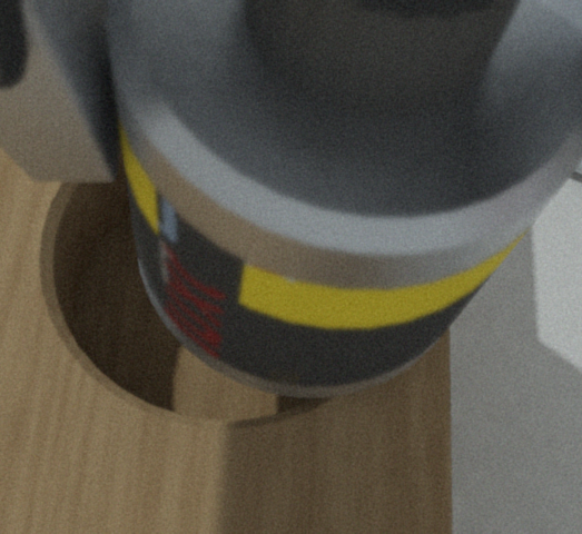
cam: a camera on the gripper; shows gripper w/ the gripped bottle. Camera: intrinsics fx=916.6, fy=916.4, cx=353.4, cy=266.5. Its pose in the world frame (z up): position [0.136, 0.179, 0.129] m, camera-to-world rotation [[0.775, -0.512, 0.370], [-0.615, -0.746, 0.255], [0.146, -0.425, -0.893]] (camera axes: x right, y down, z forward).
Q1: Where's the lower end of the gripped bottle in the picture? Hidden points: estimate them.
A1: (305, 240)

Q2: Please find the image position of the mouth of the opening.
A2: (230, 249)

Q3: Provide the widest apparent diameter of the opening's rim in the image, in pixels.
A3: 347 px

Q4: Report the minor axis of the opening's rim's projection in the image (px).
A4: 308 px

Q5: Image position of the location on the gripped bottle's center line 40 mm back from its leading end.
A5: (357, 56)

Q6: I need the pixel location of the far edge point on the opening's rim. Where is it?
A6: (252, 109)

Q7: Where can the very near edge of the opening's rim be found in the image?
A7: (203, 415)

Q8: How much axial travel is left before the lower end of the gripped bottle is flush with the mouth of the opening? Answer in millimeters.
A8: 1.2 mm

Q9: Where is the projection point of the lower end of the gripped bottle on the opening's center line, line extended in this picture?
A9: (230, 245)

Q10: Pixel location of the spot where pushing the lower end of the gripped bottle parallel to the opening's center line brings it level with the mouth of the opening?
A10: (304, 245)

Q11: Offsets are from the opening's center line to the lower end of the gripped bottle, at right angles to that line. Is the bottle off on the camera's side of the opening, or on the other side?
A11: the other side

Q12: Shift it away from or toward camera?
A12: Toward

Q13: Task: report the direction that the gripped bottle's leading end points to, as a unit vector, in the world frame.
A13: [0.02, 0.05, -1.00]

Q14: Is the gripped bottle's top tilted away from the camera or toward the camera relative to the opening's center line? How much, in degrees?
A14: toward, 3 degrees

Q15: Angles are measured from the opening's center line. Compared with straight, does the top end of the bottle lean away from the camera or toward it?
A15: toward

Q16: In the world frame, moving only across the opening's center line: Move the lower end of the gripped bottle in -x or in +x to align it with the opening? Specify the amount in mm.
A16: -x, 8.2 mm

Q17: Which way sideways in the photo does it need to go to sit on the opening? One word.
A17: left

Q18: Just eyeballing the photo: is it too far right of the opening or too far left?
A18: It's too far right.

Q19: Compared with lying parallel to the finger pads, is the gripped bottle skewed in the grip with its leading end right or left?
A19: left

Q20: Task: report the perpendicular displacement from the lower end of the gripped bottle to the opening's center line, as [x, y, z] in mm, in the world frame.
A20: [-8.2, 4.8, 0.0]

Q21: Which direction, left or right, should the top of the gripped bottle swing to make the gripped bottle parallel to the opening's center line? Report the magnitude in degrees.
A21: left, 1 degree

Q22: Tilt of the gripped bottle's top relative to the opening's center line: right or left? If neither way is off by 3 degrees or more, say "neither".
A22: neither

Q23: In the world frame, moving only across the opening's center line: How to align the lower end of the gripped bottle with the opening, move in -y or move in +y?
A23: +y
